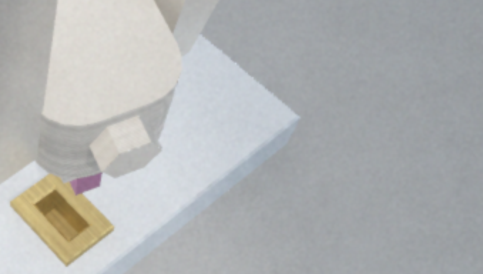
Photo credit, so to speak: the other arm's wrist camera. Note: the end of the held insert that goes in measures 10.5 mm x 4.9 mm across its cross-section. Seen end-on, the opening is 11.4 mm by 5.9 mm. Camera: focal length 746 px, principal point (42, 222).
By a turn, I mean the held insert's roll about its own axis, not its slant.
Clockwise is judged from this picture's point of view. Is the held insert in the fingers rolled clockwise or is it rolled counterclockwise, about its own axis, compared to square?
Clockwise
